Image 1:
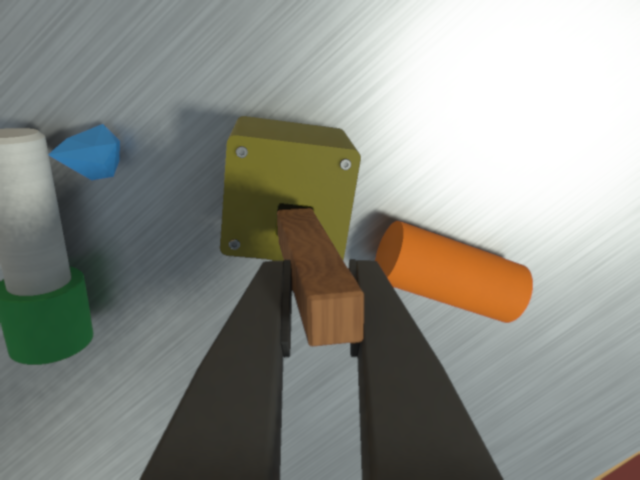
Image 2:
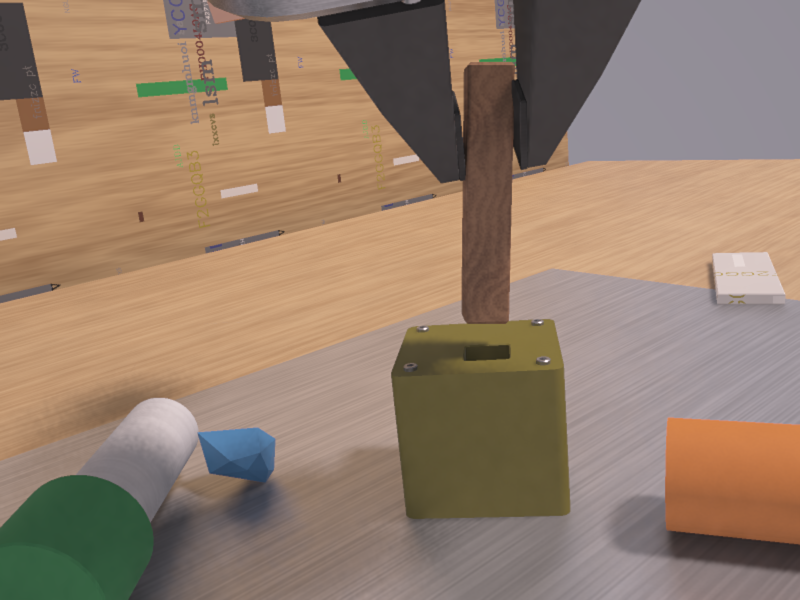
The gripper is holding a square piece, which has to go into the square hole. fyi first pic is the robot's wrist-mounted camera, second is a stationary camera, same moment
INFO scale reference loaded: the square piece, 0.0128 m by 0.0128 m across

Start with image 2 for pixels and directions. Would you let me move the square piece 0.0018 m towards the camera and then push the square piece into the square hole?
No. Swing the square piece's back end 5 deg left and 4 deg towards the camera, pivoting on its leading end. Twist it 8 deg clockwise, as seen from its back end. Then make that move, and push it straight in.
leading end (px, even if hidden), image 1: x=295, y=226
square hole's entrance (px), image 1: x=294, y=221
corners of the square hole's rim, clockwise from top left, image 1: x=278, y=203, x=313, y=206, x=309, y=239, x=274, y=235
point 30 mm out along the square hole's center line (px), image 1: x=297, y=253
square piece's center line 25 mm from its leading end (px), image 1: x=305, y=249
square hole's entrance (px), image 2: x=486, y=352
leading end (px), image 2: x=484, y=319
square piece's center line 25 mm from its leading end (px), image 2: x=485, y=235
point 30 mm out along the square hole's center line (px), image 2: x=479, y=253
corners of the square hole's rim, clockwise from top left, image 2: x=465, y=345, x=509, y=343, x=509, y=358, x=463, y=360
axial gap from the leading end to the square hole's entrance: 0.0095 m
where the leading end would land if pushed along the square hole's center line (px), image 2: x=486, y=350
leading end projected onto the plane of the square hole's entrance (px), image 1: x=294, y=217
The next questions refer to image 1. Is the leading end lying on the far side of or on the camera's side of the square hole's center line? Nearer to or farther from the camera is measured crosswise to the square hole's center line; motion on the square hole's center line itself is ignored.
camera's side
